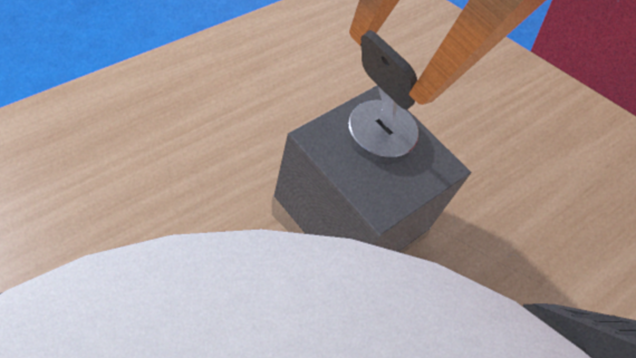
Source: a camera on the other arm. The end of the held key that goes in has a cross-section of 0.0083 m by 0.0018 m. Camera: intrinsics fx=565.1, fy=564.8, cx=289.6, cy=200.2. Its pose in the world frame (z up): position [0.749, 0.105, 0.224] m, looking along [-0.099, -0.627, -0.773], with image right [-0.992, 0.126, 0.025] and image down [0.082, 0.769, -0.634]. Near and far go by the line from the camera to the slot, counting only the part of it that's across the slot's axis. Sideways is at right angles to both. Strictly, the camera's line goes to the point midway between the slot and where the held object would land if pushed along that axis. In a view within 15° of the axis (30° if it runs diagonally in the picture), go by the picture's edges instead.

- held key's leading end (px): (386, 123)
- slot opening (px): (384, 126)
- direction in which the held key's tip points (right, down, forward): [0.15, 0.33, 0.93]
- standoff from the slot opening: 1.7 mm
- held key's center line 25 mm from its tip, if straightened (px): (406, 81)
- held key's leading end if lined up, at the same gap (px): (385, 124)
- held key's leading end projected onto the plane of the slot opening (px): (385, 126)

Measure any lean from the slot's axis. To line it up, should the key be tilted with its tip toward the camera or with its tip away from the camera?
Tilt it 17° with its tip toward the camera.

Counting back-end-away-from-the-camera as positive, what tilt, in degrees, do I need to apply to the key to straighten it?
17 degrees

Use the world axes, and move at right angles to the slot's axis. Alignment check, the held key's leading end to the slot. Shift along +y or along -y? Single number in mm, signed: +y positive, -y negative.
0.3

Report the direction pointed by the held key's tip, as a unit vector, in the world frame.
[-0.21, -0.31, -0.93]

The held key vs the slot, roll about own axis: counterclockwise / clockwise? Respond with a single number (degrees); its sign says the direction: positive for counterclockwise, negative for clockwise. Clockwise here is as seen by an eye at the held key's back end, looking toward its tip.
0

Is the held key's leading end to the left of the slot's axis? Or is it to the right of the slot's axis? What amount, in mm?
0.4 mm right

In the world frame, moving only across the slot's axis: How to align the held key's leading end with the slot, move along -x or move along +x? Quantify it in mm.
0.6 mm +x

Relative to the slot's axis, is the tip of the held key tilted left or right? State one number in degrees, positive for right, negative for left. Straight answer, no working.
10

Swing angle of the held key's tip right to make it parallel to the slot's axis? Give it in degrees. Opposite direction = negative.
-10

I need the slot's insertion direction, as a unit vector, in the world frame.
[0.10, -0.16, -0.98]
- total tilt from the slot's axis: 20°
